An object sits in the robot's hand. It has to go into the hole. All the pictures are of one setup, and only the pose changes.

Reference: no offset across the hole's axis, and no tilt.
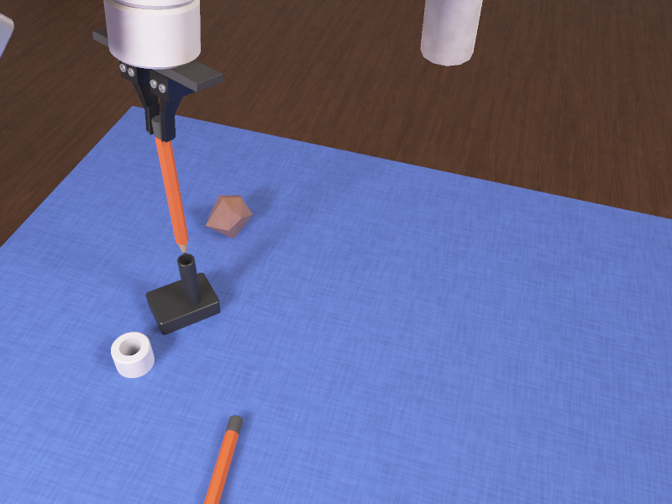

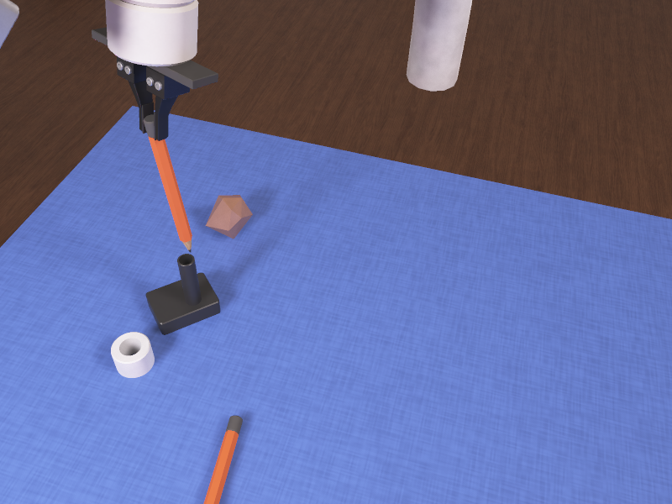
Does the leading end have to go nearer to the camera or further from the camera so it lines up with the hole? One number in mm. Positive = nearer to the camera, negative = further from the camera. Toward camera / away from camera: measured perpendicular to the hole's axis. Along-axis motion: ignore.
+7

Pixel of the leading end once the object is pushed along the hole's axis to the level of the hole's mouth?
(190, 252)

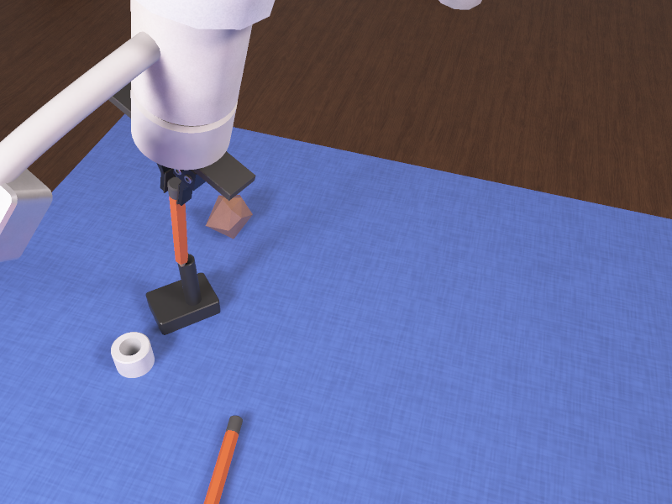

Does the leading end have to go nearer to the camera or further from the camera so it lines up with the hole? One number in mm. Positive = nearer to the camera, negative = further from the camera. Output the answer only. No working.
-8

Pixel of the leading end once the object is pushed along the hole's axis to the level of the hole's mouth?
(182, 267)
